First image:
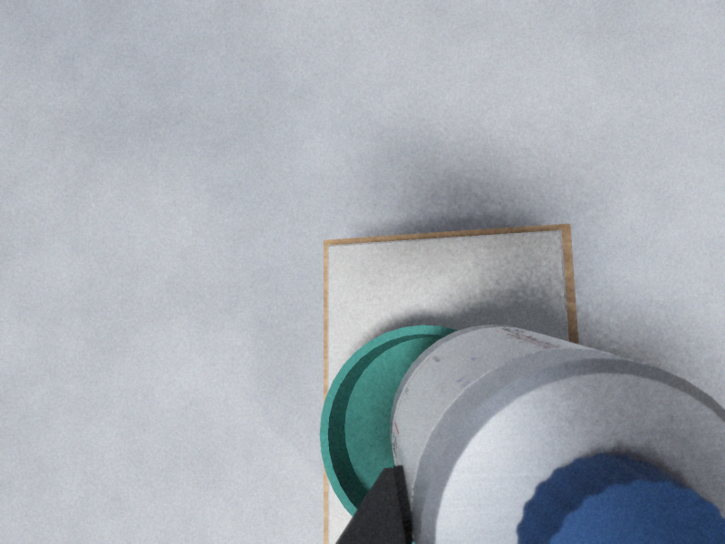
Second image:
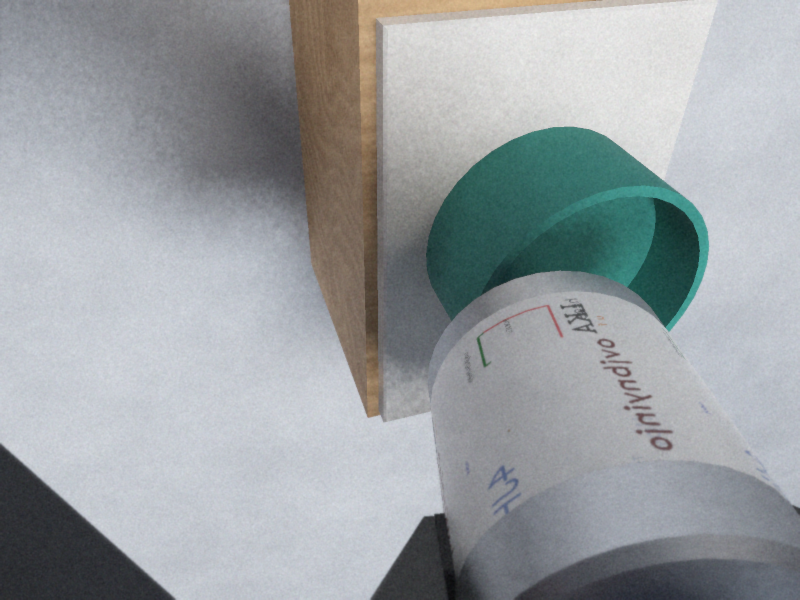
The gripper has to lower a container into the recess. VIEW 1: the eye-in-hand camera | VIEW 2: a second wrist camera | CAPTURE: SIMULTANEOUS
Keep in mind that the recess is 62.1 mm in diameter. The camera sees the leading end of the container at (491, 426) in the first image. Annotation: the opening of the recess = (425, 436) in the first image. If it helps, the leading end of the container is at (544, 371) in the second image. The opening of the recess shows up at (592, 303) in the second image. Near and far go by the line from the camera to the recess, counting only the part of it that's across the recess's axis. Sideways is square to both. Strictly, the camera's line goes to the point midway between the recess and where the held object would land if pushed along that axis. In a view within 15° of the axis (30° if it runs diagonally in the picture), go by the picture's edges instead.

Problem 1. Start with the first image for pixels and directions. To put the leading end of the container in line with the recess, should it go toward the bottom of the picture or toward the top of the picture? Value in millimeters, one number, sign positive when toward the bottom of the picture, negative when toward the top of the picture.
+4.7
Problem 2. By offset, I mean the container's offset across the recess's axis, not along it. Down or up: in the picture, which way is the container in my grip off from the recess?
up
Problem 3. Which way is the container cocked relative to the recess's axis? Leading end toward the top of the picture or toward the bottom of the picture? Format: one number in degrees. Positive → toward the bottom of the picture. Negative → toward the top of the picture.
-8.5
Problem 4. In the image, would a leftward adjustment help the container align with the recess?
Yes
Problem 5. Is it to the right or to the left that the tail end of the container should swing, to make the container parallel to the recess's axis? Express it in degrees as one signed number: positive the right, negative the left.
-15.5
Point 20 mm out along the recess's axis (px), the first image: (414, 444)
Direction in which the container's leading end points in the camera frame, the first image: [-0.02, 0.01, 1.00]
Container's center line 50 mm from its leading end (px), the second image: (611, 545)
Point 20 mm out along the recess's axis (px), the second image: (636, 354)
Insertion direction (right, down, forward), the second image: [-0.31, -0.60, 0.74]
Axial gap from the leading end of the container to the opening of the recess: 14.8 mm
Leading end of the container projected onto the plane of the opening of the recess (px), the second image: (517, 331)
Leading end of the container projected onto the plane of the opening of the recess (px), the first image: (493, 421)
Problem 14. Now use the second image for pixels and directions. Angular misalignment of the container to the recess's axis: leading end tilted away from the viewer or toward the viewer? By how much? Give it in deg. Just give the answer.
Away, 16.2°
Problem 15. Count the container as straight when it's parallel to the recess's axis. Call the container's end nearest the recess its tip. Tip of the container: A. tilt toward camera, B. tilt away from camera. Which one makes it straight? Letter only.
A
